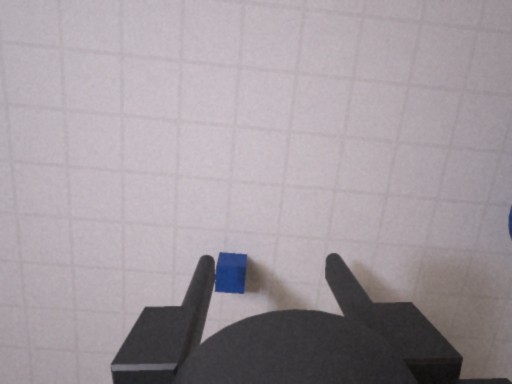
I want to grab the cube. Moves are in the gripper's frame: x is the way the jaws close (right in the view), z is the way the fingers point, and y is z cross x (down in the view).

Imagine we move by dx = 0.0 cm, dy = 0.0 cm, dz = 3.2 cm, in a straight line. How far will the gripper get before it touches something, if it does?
All the way
